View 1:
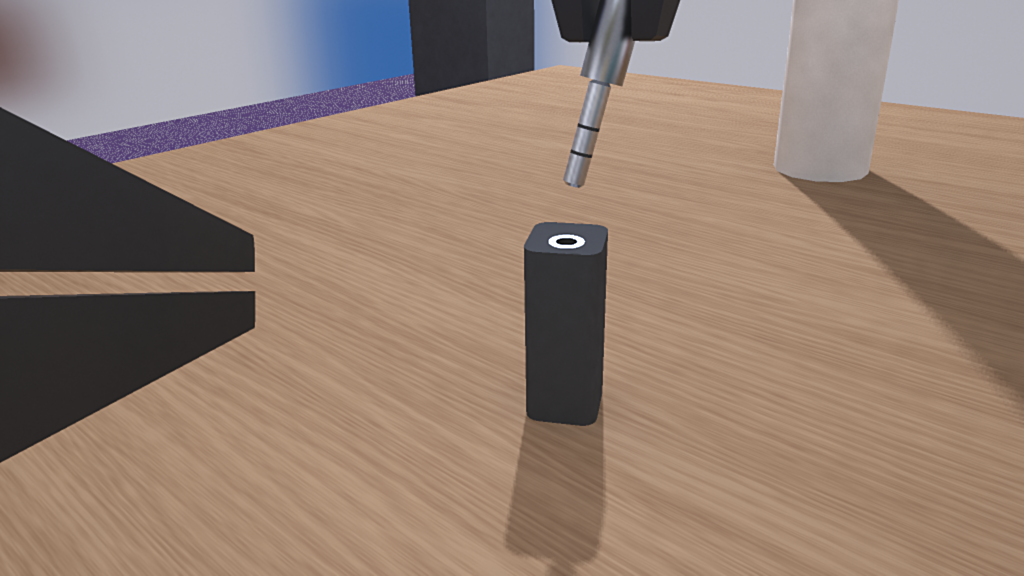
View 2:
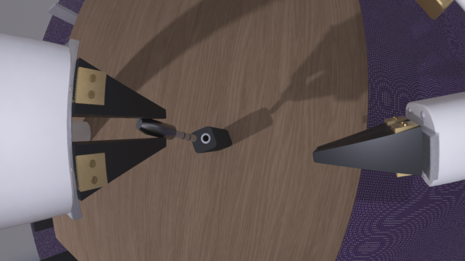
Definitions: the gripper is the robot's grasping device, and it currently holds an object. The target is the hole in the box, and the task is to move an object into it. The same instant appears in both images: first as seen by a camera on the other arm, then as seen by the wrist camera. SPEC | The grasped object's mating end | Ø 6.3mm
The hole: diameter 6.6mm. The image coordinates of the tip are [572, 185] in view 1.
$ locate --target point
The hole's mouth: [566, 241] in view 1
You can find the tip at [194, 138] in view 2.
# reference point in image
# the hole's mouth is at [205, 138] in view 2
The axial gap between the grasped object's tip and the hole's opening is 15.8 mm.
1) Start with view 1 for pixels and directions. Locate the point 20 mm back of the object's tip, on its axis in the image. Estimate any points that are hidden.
[591, 116]
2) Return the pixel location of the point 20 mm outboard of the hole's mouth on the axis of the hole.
[567, 175]
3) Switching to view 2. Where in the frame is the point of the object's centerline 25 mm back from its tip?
[175, 133]
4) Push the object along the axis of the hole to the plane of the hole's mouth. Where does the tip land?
[201, 138]
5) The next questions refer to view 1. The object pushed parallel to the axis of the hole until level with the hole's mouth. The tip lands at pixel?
[572, 236]
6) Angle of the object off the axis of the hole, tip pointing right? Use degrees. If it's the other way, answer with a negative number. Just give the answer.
-15
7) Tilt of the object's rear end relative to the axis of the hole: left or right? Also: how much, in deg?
15° right
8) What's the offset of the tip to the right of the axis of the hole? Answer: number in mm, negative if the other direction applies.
2
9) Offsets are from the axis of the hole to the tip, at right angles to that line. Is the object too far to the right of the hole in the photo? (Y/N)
Y
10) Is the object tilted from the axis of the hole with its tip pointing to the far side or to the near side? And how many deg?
9° to the near side
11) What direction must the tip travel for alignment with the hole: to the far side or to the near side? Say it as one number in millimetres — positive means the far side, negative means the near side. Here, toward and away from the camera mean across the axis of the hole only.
-4
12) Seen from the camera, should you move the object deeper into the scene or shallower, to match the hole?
Shallower
